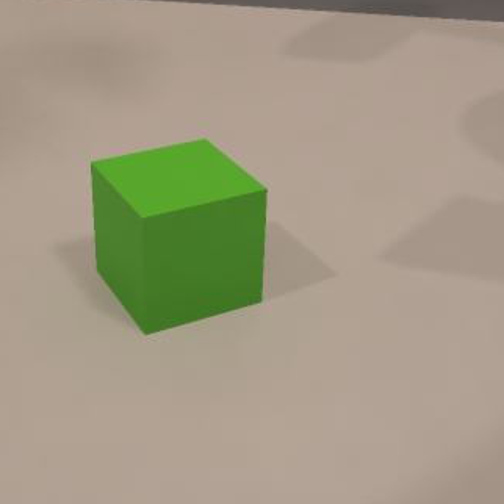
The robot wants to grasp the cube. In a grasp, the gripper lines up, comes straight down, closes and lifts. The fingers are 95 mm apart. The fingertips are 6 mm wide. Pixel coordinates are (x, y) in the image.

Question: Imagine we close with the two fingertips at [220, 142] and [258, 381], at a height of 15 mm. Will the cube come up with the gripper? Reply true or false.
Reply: true
